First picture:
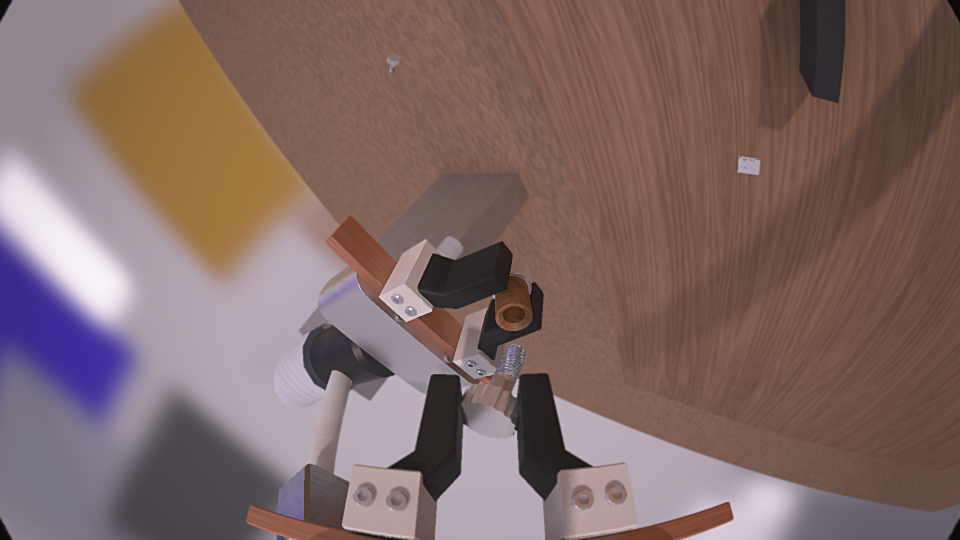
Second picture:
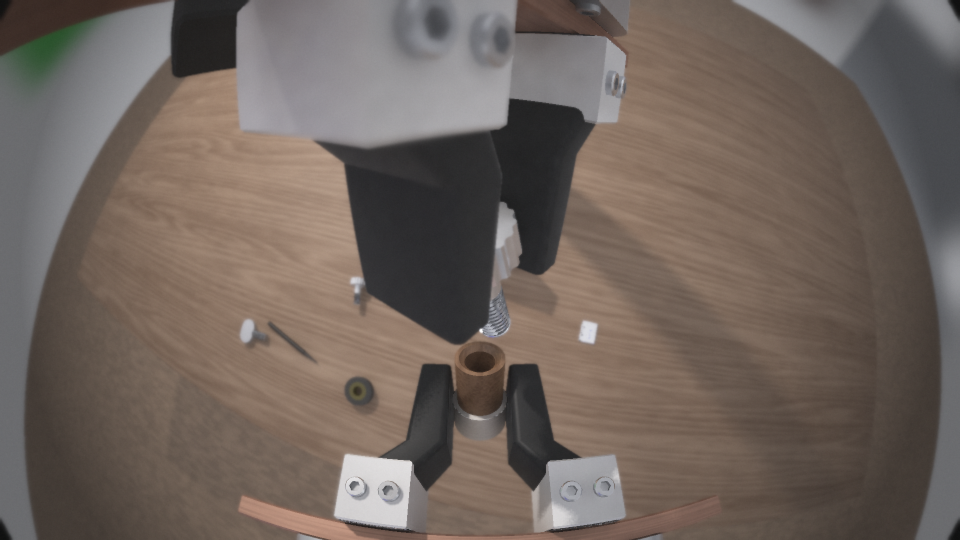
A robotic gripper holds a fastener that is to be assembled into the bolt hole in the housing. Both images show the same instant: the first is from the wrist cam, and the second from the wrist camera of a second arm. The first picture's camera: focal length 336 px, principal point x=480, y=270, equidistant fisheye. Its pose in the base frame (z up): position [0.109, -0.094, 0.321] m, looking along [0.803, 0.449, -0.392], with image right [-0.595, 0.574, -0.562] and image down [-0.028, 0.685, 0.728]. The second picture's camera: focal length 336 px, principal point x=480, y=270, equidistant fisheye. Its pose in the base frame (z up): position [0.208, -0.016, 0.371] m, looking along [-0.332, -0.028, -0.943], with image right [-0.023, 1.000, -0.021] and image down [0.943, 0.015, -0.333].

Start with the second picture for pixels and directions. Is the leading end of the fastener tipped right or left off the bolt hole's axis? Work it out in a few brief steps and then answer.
Leading end at x=495, y=325
10 mm back along its center line: x=487, y=299
If it were straight, that would be at x=496, y=290
The difference has a component of 9.1 px left
At about 4.41 px/mm, that's 9.1 / 4.41 = 2.1 mm
Its rear end leans asin(2.1 / 10) = 12° that way, so its leading end points right
So: right

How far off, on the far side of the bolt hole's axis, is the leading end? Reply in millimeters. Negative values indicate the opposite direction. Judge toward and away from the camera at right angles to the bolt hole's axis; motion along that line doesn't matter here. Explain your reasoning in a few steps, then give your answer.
The second picture: leading end at x=495, y=325, bolt hole at x=480, y=357
The first picture: leading end at x=516, y=351, bolt hole at x=514, y=317
Let g be the gap along the axis, d the offset away from the second picture's camera, and s the offset to the right in the second picture
s ≈ 3.8 mm
In the second picture it looks 8.0 mm out along the axis: 0.73 g + 0.68 d - 0.02 s = 8.0
In the first picture it looks 12.1 mm out along the axis: 0.67 g - 0.34 d + 0.66 s = 12.1
Solving: g = 13.2 mm, d = -2.3 mm
So: -2.3

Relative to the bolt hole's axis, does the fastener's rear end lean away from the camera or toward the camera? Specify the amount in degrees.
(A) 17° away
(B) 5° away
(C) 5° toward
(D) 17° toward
D
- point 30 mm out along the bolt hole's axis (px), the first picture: x=519, y=381
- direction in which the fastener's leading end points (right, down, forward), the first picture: [0.37, -0.52, 0.77]
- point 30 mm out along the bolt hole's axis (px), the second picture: x=480, y=259
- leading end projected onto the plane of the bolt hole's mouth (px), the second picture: x=493, y=363
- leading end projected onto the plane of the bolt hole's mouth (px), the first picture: x=514, y=326

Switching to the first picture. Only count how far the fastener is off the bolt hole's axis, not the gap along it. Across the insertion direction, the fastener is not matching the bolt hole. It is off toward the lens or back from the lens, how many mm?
Back from the lens, 4.4 mm.
